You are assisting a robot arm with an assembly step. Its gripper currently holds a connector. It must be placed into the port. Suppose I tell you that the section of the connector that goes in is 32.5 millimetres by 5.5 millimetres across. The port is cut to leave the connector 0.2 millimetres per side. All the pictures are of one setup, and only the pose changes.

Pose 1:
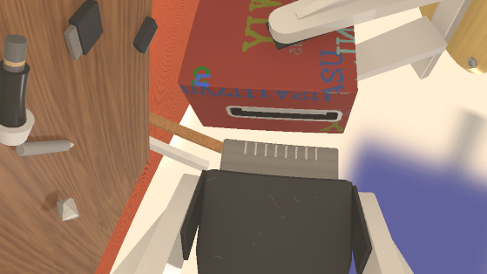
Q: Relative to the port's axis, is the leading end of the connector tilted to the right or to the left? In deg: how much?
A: 0°
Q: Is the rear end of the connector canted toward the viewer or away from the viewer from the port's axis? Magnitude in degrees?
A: 0°
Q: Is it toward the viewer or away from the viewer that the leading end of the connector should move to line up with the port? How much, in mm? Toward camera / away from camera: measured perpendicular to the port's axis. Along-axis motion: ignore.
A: 2.4 mm away
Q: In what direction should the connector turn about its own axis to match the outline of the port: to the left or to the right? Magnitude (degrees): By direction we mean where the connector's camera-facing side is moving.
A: 6° left
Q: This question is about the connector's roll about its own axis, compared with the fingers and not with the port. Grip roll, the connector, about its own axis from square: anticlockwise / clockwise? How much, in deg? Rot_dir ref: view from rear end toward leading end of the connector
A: 0°
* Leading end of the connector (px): [280, 146]
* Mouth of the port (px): [283, 114]
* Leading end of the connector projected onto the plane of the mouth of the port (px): [283, 110]

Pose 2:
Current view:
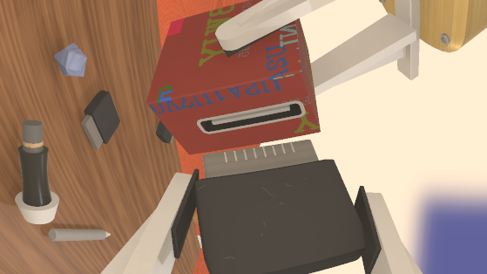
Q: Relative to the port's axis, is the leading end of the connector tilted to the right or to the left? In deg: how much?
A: 12° left
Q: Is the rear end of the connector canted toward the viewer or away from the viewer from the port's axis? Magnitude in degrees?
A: 4° toward
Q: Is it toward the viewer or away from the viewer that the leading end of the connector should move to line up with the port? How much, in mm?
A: 0.2 mm toward
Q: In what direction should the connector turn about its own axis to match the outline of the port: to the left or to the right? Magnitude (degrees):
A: 20° left
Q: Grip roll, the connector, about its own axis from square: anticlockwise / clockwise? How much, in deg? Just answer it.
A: 1° anticlockwise
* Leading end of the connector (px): [257, 152]
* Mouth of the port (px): [249, 118]
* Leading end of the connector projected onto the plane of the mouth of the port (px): [257, 119]

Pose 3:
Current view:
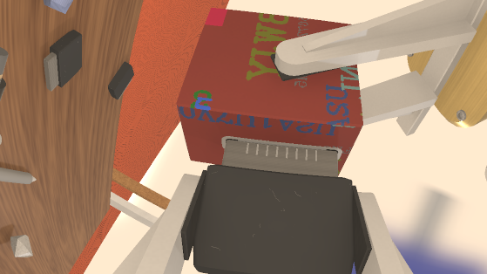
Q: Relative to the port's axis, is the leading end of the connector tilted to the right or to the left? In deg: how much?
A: 0°
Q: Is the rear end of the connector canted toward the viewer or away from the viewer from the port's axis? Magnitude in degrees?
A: 0°
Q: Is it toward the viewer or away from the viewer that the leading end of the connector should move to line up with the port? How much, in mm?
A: 0.0 mm
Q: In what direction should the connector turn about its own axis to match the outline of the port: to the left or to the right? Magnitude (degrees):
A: 0°
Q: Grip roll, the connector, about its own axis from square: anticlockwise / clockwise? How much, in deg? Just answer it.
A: 0°
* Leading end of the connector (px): [281, 150]
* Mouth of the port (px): [281, 149]
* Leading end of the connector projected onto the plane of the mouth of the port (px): [281, 149]

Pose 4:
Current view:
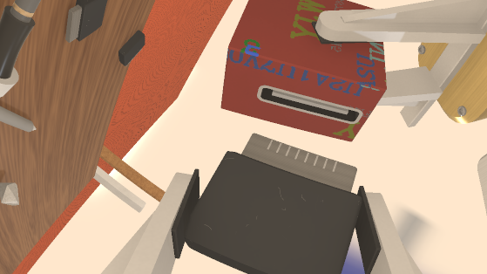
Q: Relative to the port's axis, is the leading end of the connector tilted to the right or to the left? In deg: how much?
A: 11° right
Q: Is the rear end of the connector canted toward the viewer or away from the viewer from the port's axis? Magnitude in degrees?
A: 2° toward
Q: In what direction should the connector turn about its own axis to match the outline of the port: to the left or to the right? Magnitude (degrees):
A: 9° right
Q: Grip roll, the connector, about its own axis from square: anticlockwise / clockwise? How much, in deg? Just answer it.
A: 2° anticlockwise
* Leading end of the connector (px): [303, 154]
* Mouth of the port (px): [310, 105]
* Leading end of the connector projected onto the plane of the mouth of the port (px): [310, 105]

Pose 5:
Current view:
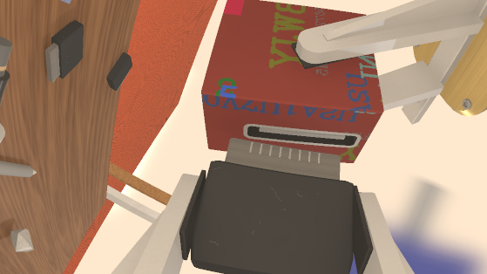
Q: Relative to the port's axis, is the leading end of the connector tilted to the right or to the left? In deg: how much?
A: 3° right
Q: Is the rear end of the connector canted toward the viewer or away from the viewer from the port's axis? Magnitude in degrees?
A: 4° toward
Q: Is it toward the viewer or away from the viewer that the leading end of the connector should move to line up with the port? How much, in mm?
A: 1.1 mm toward
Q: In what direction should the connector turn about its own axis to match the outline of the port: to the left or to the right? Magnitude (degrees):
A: 1° left
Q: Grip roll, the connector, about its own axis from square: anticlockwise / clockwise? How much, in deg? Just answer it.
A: 2° clockwise
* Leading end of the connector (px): [284, 151]
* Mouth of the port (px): [302, 136]
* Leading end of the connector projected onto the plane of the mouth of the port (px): [285, 138]

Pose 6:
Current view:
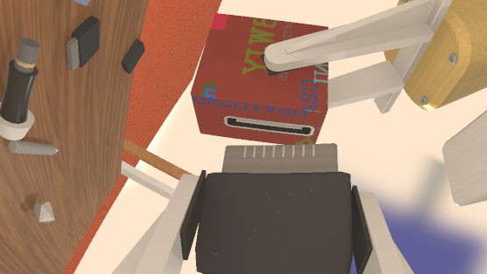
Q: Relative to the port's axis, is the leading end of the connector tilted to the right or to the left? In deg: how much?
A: 1° left
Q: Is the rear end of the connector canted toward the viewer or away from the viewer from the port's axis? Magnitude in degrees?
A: 1° toward
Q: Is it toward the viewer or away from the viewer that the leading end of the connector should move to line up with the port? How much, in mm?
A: 27.3 mm away
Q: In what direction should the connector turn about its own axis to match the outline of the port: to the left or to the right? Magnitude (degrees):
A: 14° right
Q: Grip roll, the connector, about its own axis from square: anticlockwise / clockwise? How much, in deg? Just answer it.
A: 14° anticlockwise
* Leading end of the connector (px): [280, 148]
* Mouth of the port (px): [268, 126]
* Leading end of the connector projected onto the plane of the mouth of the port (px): [286, 87]
